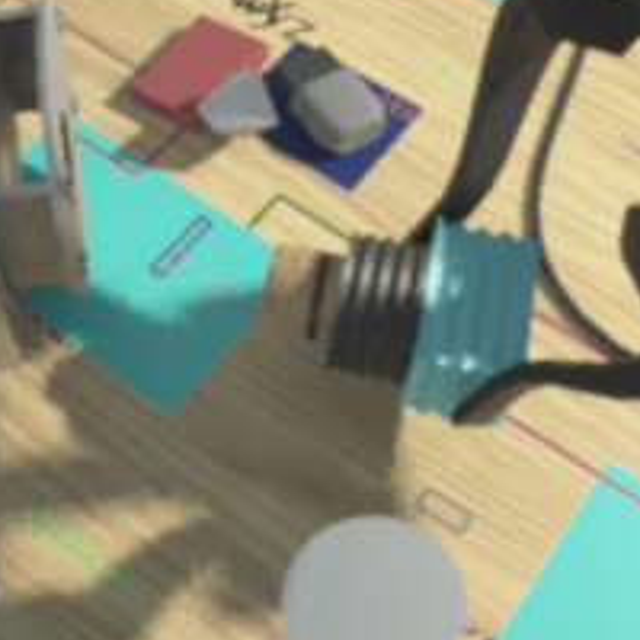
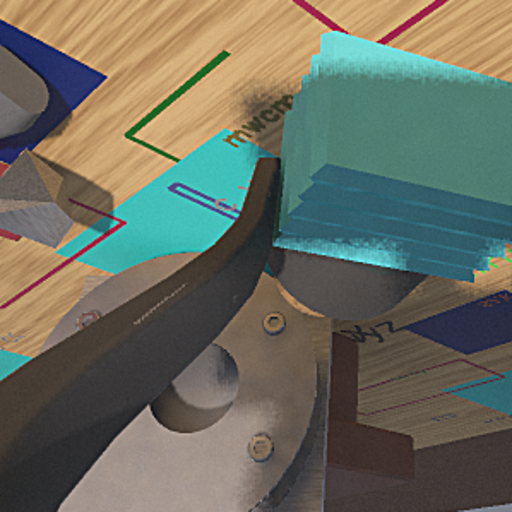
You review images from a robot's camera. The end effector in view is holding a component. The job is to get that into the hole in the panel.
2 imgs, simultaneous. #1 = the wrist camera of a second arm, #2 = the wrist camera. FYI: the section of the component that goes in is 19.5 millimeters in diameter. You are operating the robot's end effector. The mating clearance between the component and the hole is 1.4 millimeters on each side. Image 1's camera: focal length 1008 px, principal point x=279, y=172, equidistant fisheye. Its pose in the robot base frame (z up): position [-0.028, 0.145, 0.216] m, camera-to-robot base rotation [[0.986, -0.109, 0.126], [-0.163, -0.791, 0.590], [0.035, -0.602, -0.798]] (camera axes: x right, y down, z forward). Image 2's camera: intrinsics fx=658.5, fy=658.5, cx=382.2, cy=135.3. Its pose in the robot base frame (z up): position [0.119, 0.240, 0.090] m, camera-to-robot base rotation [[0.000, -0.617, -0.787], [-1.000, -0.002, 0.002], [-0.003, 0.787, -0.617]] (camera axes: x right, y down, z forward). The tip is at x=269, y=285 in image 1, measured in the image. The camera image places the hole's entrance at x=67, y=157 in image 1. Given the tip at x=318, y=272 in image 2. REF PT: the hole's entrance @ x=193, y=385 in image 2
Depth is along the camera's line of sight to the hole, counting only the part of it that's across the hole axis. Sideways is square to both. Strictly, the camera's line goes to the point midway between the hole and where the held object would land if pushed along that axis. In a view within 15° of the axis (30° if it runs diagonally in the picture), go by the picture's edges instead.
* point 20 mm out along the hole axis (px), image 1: x=155, y=148
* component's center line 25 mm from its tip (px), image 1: x=382, y=308
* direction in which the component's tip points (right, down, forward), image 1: [-0.97, -0.19, 0.13]
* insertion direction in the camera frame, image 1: [-0.99, 0.11, -0.13]
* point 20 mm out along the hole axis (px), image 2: x=173, y=356
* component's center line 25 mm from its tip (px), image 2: x=361, y=217
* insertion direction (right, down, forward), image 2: [0.00, 0.62, 0.79]
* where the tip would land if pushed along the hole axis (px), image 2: x=330, y=345
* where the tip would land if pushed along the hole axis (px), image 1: x=80, y=307
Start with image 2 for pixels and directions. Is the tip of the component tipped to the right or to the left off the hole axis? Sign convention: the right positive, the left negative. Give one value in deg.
-19
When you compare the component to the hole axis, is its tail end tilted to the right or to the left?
right
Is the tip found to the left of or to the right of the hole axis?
right
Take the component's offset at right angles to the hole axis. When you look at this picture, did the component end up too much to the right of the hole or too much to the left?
right
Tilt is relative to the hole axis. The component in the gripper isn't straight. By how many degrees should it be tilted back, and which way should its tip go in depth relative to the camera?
12°, tip toward the camera
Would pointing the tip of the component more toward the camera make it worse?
No
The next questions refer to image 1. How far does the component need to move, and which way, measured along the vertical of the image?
33.1 mm toward the top
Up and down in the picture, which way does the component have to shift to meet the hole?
Up
